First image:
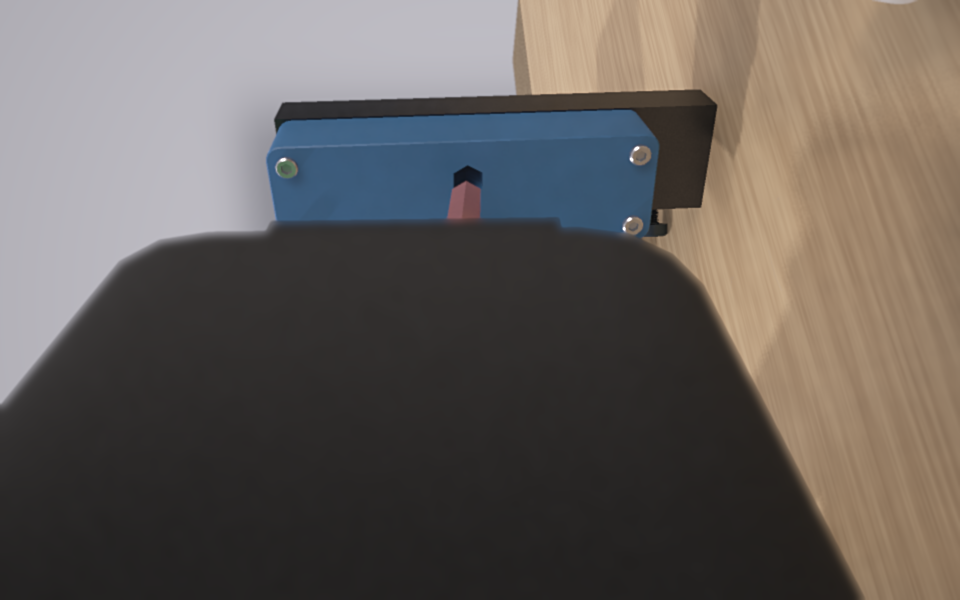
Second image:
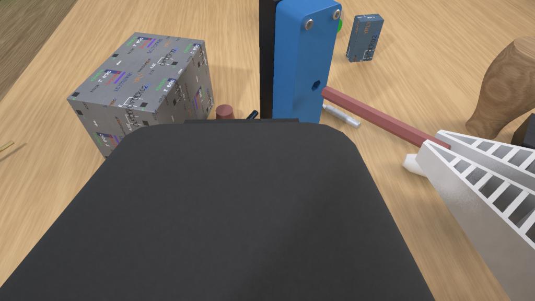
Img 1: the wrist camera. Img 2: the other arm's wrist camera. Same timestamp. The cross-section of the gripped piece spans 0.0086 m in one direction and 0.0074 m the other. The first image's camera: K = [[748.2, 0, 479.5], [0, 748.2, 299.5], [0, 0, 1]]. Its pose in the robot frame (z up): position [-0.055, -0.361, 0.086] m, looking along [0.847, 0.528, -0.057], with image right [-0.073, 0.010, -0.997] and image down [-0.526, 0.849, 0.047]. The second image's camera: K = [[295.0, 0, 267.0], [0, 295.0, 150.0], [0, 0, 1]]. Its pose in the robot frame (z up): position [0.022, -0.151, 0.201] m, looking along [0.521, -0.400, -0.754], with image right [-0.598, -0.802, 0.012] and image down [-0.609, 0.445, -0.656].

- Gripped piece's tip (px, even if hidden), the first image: [466, 196]
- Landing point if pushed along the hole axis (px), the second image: [315, 85]

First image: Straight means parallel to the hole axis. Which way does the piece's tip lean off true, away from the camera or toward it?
Away

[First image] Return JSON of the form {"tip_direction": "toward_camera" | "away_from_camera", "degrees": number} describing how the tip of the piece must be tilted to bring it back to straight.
{"tip_direction": "toward_camera", "degrees": 6.5}
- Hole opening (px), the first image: [468, 180]

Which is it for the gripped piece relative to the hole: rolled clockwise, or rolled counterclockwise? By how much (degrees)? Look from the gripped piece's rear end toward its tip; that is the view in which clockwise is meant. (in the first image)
0.0°

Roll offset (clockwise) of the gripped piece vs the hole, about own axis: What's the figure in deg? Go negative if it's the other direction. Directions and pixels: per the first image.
0.0
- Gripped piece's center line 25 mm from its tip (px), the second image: [355, 106]
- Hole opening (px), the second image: [316, 85]

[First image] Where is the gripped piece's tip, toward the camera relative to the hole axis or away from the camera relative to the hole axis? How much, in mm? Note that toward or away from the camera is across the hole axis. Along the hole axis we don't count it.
Away, 0.6 mm
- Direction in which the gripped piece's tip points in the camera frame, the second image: [-0.68, -0.50, 0.54]
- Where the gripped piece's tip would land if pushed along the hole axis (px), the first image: [464, 183]
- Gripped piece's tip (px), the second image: [324, 91]
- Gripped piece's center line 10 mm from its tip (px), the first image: [465, 208]

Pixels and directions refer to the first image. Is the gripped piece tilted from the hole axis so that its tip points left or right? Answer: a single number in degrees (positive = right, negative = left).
4.4

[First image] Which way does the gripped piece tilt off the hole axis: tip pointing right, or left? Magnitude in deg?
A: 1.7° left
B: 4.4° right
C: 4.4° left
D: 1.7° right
B
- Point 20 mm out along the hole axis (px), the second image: [336, 100]
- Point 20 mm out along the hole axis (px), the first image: [472, 211]
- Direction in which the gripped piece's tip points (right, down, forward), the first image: [0.02, -0.44, 0.90]
